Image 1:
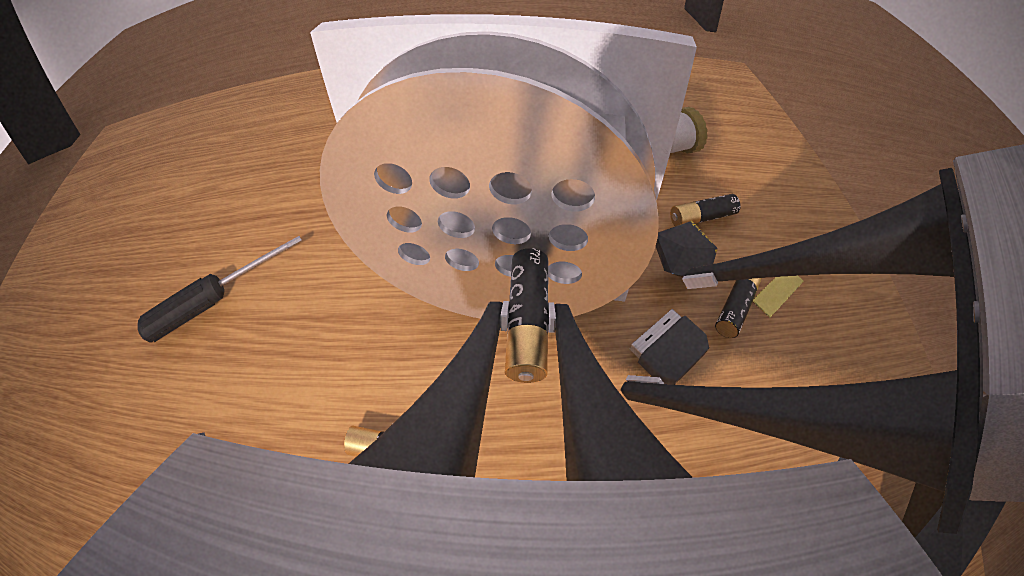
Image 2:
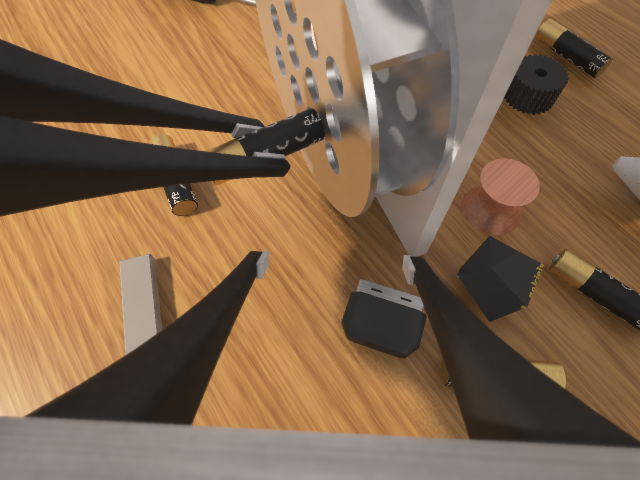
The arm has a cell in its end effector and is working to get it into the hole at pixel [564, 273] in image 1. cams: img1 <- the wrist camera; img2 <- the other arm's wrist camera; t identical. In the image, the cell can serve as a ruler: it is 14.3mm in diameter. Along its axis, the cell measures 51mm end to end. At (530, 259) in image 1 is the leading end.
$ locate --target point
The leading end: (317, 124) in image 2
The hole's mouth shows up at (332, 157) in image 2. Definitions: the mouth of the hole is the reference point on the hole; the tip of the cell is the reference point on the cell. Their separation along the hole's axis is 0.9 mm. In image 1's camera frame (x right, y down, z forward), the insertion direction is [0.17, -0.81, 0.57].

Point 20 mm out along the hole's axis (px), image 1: (558, 314)
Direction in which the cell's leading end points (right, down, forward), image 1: [0.05, -0.80, 0.60]
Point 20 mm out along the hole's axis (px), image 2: (288, 172)
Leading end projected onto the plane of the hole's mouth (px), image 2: (319, 123)
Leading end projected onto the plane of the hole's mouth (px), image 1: (530, 257)

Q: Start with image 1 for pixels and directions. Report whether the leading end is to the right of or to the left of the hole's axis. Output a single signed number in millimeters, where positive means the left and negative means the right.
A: 14.3

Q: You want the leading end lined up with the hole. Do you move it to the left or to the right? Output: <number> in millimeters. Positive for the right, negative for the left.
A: 14.3

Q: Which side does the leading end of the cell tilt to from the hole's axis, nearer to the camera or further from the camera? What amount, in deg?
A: Further, 2°

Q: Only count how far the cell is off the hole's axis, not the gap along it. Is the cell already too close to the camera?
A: Yes

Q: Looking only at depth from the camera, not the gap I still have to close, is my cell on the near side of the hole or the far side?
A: It's on the near side.

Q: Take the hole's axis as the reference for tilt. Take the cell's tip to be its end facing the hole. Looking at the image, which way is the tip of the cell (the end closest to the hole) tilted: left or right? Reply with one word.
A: left

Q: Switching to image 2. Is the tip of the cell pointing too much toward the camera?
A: No

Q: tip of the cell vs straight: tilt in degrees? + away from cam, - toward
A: +5°
